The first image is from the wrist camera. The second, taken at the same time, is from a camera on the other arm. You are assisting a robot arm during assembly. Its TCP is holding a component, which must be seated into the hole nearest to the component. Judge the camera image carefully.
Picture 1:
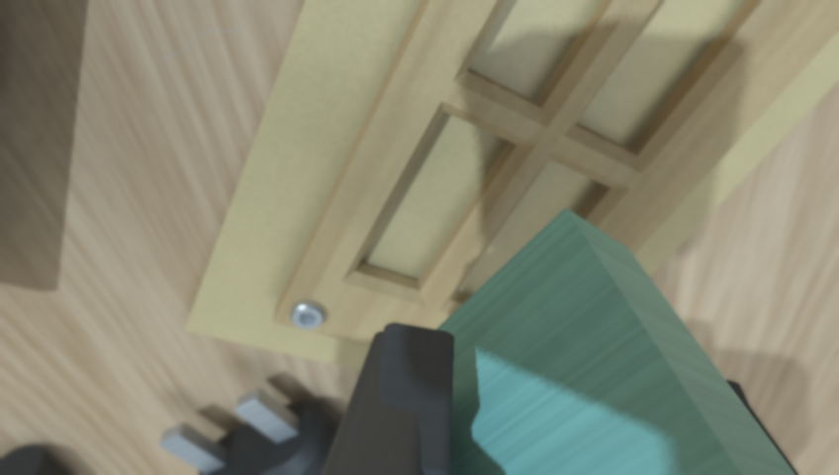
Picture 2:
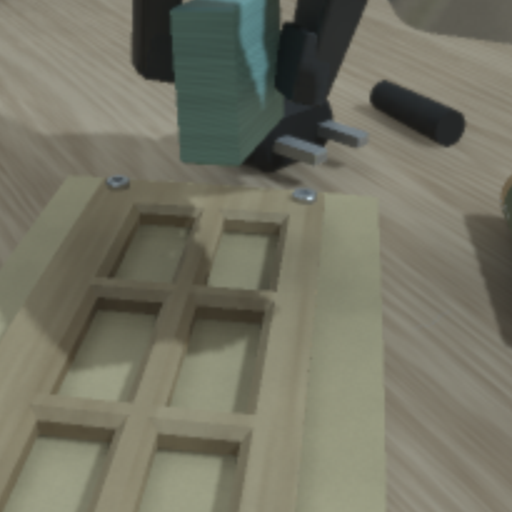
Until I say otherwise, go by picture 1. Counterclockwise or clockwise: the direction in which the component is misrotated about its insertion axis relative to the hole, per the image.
clockwise
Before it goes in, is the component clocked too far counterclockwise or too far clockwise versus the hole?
clockwise
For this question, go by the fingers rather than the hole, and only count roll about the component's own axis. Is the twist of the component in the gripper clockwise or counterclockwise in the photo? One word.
clockwise
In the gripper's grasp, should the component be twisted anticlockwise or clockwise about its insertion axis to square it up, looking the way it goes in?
Anticlockwise
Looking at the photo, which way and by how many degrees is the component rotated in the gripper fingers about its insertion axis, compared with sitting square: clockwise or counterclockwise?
clockwise, 28.6°
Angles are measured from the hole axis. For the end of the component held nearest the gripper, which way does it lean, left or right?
right
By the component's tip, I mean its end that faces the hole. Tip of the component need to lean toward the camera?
No
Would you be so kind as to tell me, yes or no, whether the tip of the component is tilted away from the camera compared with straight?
No
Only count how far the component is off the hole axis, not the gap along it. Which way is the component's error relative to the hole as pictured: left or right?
Right
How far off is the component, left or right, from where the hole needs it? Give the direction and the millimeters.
5.6 mm right
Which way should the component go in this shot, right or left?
It should go left.
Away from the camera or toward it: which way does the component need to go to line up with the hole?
away
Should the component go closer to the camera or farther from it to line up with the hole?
Farther
